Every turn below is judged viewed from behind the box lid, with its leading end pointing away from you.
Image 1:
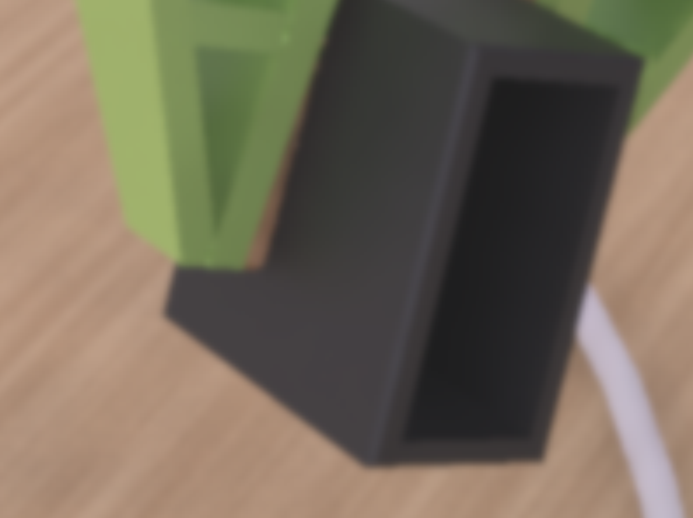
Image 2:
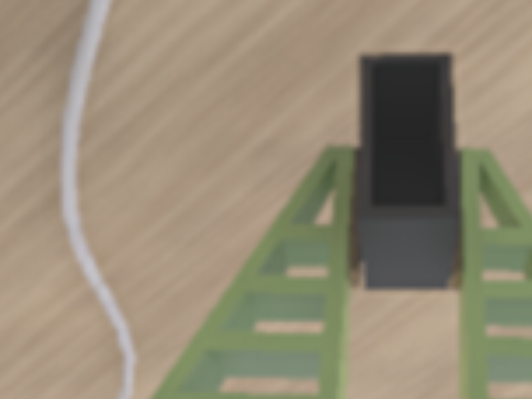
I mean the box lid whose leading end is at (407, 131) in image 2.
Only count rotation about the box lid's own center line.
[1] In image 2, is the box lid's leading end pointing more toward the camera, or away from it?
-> Toward
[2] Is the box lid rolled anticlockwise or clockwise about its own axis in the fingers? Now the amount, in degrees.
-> 2 degrees clockwise
